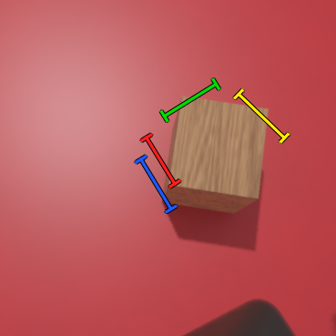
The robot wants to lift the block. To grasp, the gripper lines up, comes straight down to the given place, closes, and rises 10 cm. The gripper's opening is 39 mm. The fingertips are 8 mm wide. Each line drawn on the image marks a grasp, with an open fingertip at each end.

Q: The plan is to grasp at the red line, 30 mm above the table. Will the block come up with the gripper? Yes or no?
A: No
